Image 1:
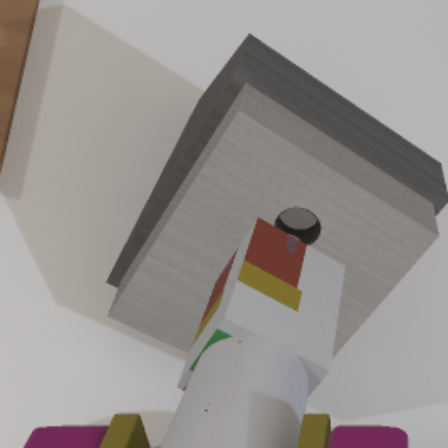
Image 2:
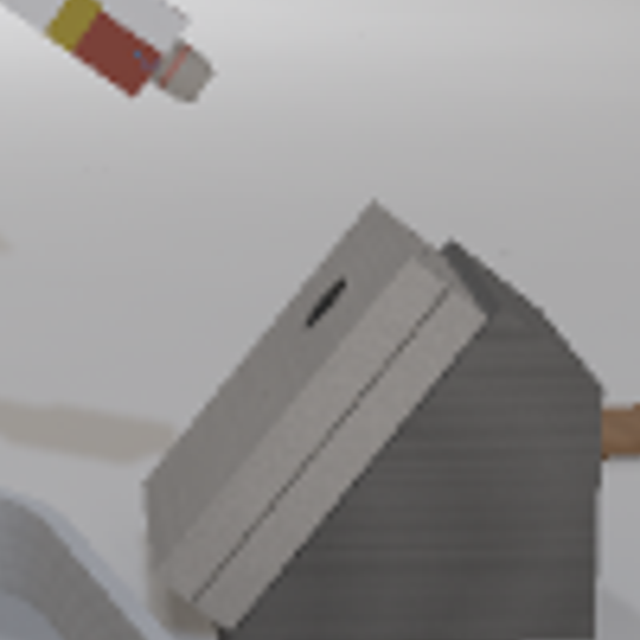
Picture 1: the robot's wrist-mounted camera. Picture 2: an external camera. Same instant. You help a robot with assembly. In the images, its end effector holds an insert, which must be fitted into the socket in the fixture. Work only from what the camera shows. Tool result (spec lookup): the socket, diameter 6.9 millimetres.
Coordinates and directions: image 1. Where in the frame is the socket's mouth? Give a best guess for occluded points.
(297, 227)
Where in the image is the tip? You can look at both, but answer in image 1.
(286, 248)
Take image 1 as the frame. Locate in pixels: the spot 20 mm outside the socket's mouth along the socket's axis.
(291, 300)
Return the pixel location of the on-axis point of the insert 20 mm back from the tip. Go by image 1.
(260, 349)
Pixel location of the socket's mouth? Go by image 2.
(325, 303)
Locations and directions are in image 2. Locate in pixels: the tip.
(203, 87)
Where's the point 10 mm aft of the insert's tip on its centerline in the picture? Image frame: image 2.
(132, 36)
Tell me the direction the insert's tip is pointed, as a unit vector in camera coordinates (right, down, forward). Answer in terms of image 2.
[0.80, 0.57, 0.19]
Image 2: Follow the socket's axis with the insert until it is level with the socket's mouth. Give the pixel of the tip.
(375, 223)
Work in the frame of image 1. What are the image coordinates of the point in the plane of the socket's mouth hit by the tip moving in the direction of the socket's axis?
(295, 156)
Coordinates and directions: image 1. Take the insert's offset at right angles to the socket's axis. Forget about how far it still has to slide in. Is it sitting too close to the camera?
Yes
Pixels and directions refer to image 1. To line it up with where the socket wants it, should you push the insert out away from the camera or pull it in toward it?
Push out
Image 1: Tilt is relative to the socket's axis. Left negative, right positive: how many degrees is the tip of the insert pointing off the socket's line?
5°
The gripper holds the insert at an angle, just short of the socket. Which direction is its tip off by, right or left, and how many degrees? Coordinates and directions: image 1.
Right, 5 degrees
